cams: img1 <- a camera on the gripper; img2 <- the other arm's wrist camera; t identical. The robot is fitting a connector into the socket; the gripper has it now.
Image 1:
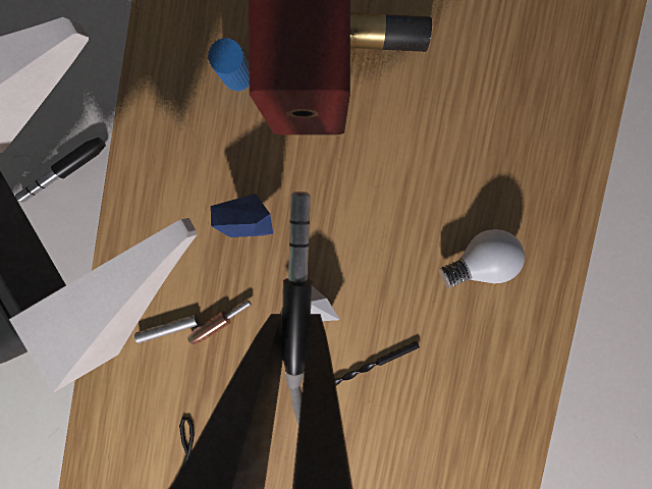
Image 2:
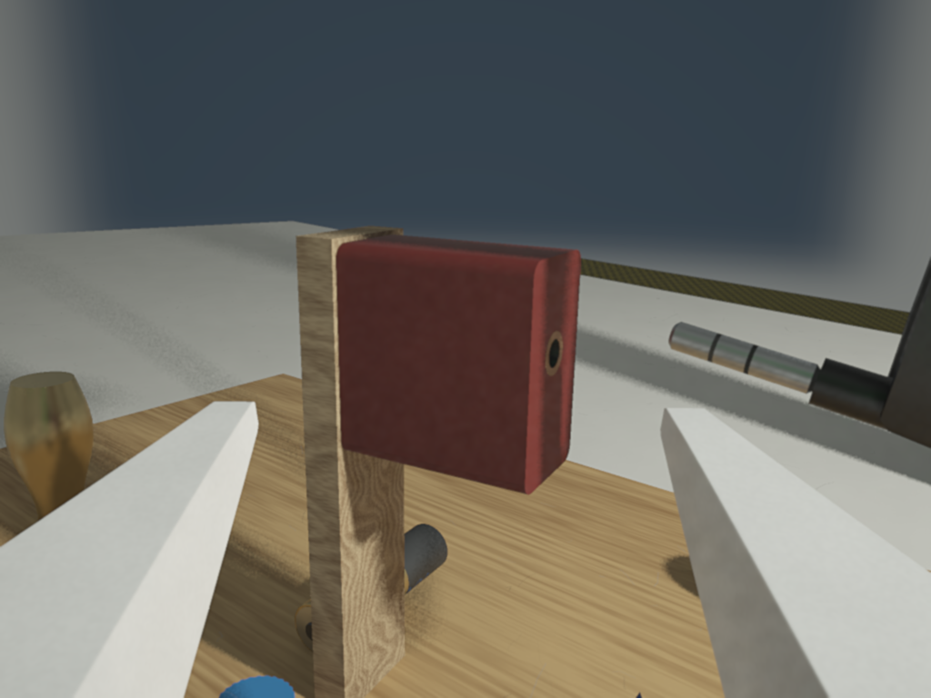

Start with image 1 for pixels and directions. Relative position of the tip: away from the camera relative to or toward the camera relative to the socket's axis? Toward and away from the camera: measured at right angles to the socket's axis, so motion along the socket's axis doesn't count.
Toward

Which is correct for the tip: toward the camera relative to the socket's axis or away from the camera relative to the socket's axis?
Toward

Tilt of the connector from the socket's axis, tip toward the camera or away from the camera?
Toward

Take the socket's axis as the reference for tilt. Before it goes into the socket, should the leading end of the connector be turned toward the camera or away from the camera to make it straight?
away

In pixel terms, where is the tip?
(300, 192)

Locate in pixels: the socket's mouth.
(302, 113)

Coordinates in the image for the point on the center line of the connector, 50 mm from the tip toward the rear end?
(295, 336)

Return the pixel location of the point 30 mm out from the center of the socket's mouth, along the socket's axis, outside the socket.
(303, 203)

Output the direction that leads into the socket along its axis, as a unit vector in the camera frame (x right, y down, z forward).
[0.00, -1.00, -0.05]

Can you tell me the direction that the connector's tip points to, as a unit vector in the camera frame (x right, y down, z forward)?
[0.05, -0.97, -0.23]

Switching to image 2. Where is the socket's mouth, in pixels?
(554, 353)

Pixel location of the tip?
(672, 334)

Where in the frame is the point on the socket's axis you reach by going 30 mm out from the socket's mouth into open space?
(682, 372)

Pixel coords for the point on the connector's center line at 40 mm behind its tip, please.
(871, 398)

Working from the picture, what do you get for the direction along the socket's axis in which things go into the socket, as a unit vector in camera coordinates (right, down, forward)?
[-0.88, -0.14, 0.45]

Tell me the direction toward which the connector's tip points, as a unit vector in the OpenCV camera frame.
[-0.84, -0.32, 0.44]

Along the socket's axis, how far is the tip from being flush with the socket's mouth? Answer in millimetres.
27.0 mm

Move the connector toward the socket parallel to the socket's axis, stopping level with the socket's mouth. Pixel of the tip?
(555, 319)

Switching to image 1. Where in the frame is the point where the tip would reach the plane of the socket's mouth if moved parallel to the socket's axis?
(300, 106)

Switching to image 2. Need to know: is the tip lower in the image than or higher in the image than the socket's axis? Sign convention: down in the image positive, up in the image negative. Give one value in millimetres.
-8.0
